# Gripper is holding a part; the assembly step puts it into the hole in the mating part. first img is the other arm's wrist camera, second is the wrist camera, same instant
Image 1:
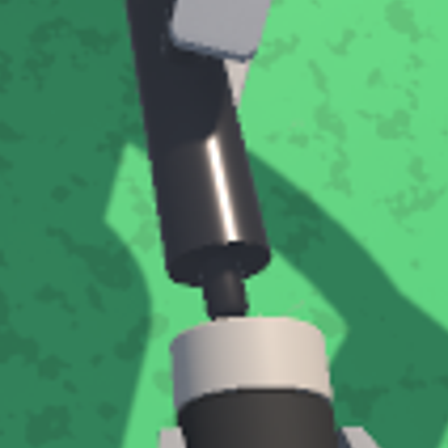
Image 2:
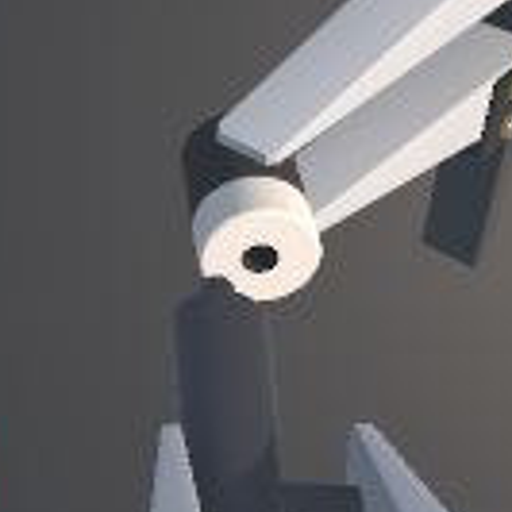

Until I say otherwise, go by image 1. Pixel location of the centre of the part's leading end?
(229, 317)

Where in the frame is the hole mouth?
(245, 340)

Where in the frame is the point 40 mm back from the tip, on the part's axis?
(172, 29)

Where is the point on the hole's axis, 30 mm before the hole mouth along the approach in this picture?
(220, 95)

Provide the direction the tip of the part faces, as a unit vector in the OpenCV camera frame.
[0.08, 0.84, -0.54]

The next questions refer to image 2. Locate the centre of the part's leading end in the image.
(215, 285)

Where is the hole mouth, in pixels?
(260, 258)

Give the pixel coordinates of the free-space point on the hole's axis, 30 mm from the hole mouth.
(300, 429)

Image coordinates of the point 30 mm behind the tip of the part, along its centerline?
(231, 478)

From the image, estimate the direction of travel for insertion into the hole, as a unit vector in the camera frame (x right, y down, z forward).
[0.01, -0.58, 0.82]

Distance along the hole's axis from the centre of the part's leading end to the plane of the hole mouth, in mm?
5 mm

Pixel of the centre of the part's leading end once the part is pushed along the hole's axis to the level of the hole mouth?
(211, 261)

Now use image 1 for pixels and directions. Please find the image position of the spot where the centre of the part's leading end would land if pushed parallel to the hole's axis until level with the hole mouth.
(233, 358)

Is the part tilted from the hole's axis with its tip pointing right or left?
right

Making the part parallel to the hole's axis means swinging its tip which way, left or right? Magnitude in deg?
left, 5°

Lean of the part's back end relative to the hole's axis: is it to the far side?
yes

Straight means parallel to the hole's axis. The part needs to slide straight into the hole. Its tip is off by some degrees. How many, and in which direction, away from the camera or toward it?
3 degrees, toward the camera.

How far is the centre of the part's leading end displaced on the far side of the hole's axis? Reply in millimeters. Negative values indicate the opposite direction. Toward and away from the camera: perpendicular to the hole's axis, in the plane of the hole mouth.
6

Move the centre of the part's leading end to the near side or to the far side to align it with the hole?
near side
